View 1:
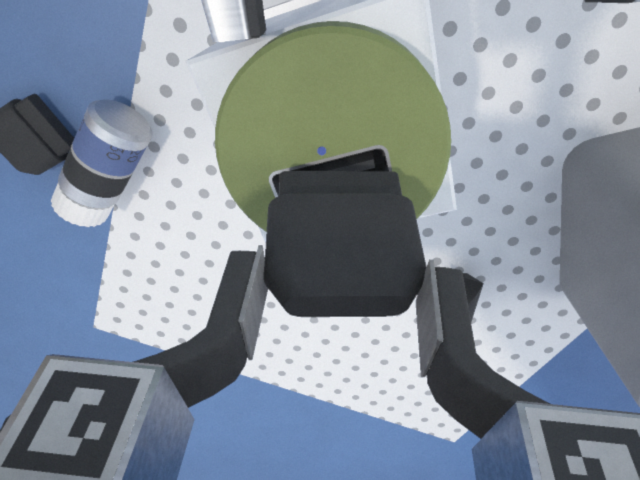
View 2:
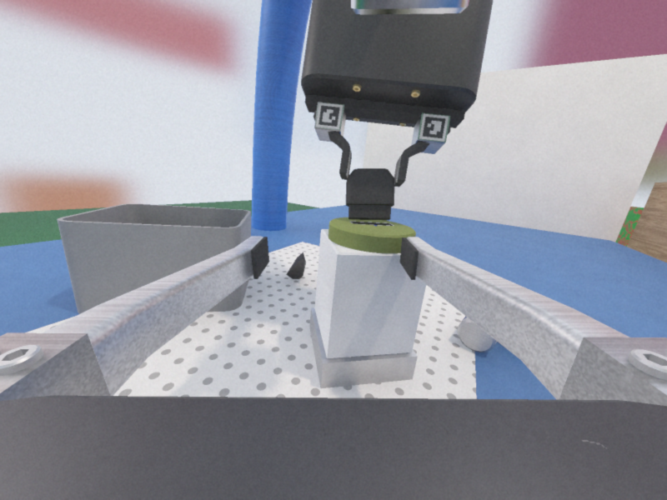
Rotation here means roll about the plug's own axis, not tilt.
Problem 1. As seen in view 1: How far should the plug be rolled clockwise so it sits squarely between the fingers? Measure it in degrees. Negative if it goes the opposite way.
-1.5
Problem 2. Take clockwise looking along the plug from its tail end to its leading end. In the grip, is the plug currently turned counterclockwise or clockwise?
clockwise
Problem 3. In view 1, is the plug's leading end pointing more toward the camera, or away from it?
away
